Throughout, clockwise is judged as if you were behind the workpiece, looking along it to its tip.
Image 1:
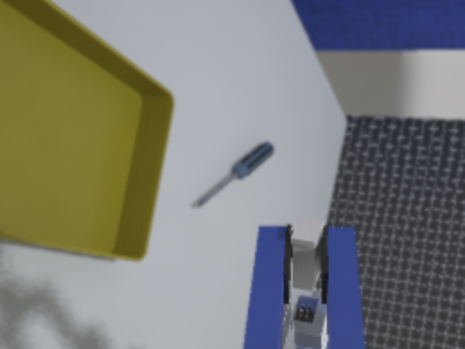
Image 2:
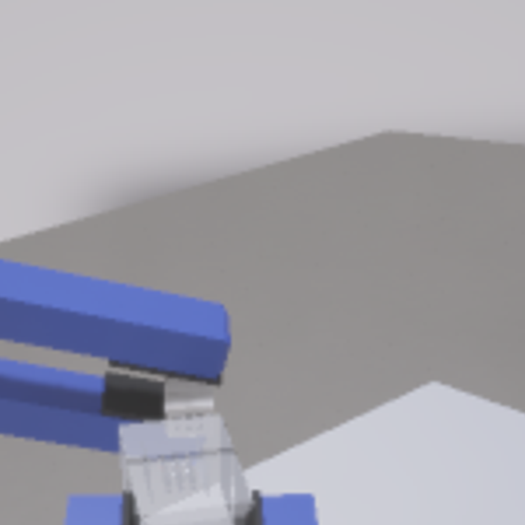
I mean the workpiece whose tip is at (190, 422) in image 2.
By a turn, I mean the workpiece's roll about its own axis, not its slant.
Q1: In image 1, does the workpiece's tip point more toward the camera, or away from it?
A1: Away
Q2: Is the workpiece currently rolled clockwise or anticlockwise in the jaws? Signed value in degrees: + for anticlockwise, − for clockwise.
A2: -15
